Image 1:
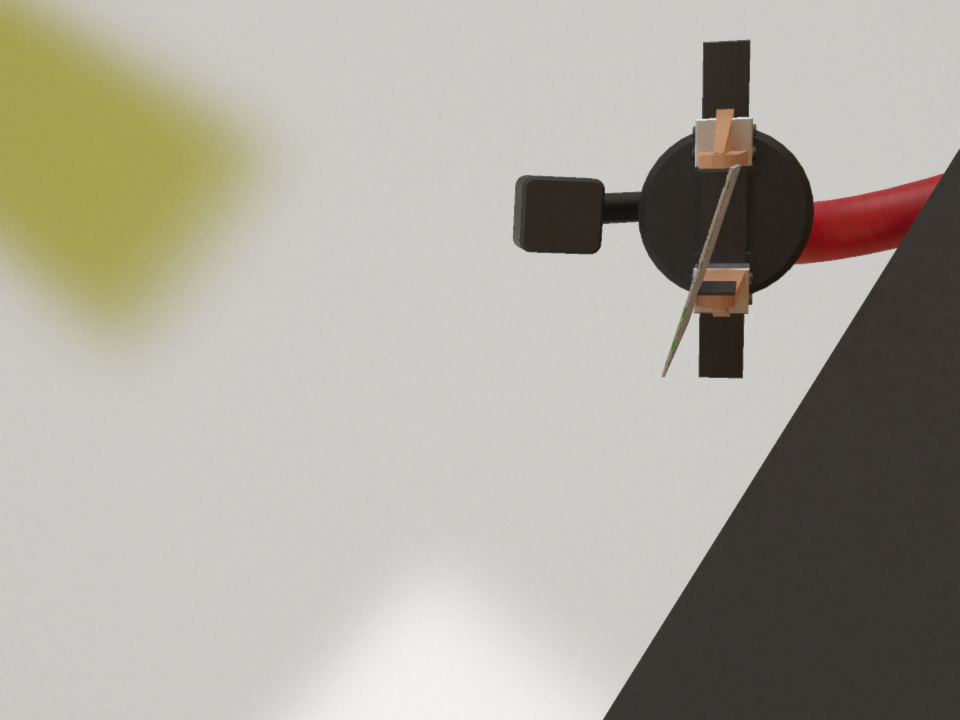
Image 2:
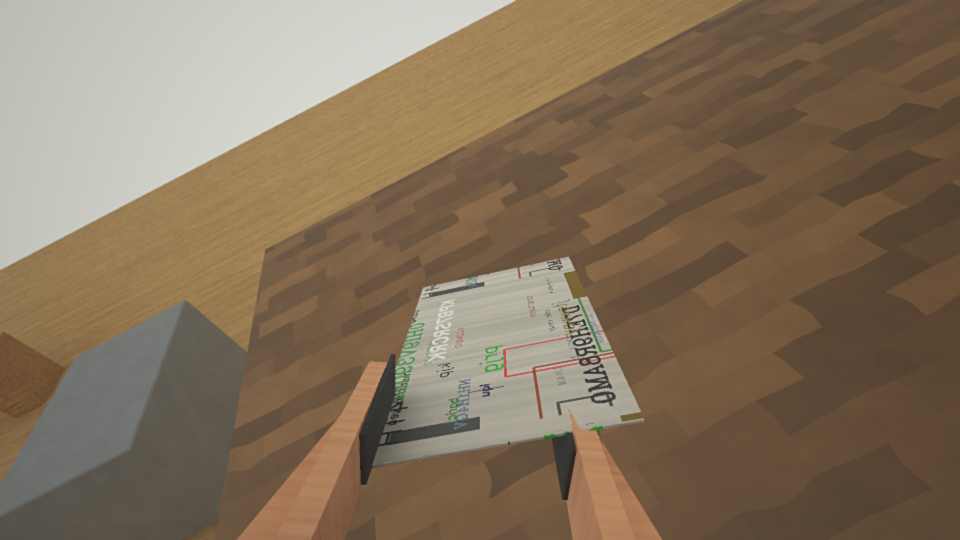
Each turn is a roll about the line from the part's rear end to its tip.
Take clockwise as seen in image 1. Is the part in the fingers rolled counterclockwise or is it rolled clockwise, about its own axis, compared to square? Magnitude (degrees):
17° clockwise
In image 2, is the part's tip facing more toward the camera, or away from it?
away
